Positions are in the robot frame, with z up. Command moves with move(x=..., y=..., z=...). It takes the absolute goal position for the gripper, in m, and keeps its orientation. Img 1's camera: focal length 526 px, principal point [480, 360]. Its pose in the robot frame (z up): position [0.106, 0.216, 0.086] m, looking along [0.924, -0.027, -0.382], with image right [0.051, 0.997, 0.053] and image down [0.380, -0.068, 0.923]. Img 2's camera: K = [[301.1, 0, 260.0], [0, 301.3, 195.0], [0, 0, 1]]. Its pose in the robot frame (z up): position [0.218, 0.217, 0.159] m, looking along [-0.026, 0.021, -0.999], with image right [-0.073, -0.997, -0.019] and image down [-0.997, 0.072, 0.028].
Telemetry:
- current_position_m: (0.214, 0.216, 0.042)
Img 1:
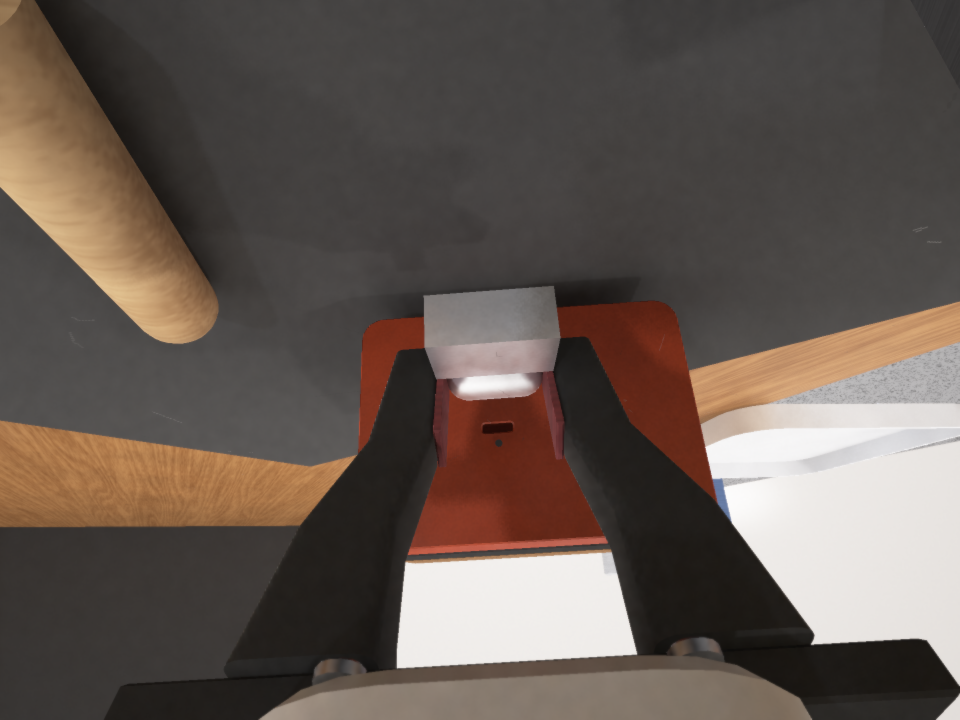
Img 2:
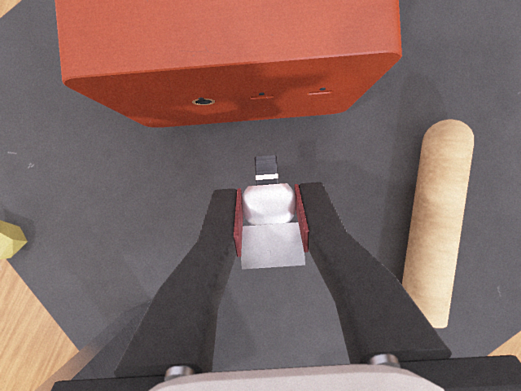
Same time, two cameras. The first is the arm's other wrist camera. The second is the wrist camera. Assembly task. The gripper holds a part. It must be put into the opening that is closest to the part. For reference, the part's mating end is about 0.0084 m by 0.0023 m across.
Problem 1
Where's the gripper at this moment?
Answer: (0.214, 0.216, 0.042)
